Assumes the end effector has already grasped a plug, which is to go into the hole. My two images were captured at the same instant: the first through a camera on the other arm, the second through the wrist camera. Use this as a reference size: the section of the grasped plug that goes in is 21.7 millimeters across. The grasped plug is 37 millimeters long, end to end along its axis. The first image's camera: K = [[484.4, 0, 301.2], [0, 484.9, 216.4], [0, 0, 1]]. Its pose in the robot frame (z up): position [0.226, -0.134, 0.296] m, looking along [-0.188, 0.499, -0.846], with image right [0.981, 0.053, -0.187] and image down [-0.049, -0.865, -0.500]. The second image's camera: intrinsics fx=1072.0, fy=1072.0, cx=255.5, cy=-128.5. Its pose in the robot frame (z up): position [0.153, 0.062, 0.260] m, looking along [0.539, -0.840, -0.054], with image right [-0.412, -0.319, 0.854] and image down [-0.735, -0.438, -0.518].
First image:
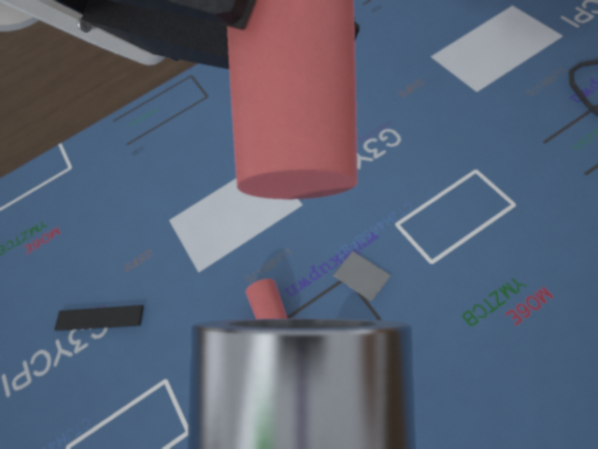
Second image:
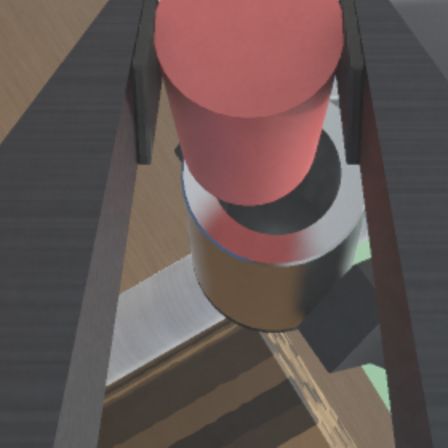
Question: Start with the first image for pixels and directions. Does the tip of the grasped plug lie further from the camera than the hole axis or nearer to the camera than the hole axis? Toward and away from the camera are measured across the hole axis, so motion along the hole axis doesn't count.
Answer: Further
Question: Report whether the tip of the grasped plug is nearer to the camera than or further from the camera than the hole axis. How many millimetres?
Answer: Further, 6.0 mm
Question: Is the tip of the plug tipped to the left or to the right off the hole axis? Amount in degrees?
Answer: Right, 2°
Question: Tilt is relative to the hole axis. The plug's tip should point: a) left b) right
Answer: a
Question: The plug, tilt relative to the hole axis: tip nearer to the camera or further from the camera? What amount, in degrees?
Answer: Nearer, 1°
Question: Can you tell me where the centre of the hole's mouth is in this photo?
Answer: (301, 323)
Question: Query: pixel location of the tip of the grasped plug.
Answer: (297, 186)
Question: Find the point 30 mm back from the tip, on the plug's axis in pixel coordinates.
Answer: (290, 22)
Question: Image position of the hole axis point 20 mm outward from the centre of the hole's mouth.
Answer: (301, 190)
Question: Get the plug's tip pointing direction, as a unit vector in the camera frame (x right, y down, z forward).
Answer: [0.04, 0.98, -0.18]
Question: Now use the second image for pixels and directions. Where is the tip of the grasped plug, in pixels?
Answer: (248, 138)
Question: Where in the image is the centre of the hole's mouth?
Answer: (275, 169)
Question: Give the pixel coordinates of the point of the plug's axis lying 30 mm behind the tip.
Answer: (248, 51)
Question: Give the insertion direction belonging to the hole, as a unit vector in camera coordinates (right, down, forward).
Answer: [0.00, 0.61, 0.79]
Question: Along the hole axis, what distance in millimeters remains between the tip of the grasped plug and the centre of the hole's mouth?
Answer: 22.1 mm
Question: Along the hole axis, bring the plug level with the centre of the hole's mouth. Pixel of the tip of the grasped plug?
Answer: (249, 193)
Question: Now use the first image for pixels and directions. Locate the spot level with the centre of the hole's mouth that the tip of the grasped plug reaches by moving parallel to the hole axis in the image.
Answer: (297, 321)
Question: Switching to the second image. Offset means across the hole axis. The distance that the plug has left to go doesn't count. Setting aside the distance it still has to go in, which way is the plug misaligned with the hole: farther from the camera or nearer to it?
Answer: Nearer
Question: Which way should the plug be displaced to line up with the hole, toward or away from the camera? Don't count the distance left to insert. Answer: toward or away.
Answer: away
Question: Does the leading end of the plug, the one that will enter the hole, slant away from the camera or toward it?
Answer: away
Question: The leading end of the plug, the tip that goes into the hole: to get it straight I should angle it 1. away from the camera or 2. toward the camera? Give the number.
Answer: 2
